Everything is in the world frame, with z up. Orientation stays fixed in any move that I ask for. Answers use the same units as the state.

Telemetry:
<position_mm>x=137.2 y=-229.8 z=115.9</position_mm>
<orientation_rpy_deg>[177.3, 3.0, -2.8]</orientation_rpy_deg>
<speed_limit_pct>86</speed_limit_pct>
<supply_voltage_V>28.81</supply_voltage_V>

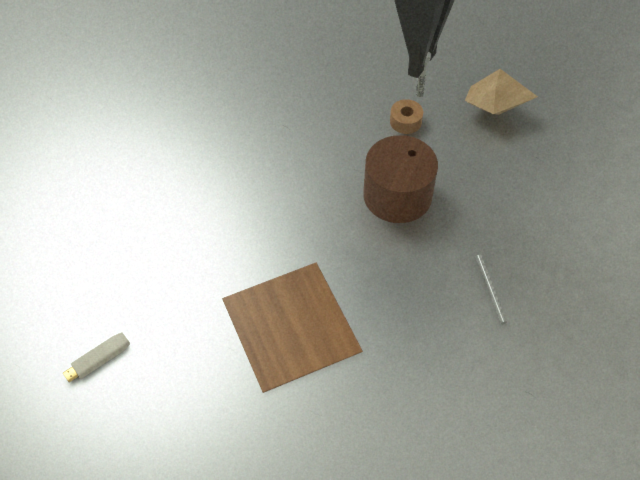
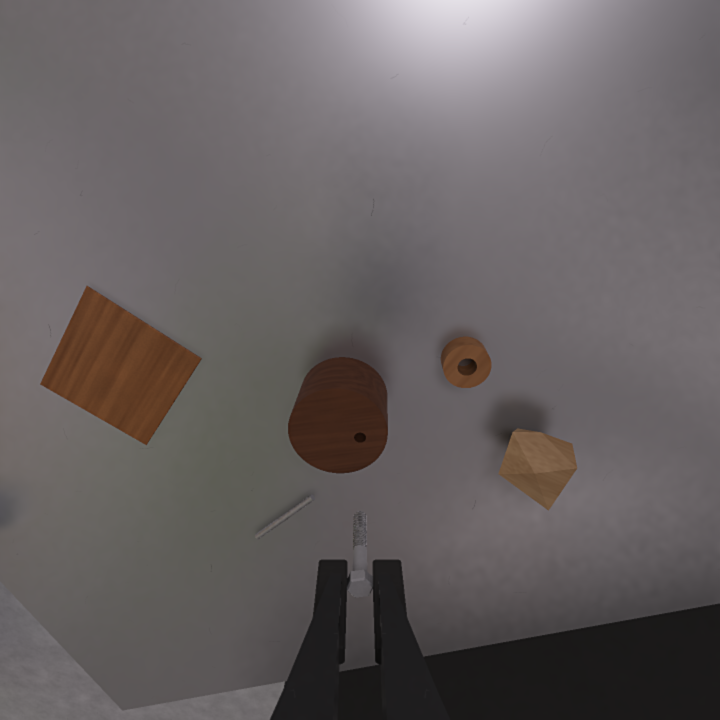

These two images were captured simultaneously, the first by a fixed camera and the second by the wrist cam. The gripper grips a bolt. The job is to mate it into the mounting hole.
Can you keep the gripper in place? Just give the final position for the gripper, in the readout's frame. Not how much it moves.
x=137.2 y=-229.8 z=115.9

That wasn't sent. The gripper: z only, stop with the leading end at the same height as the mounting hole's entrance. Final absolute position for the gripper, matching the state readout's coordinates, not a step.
x=137.2 y=-229.8 z=61.5
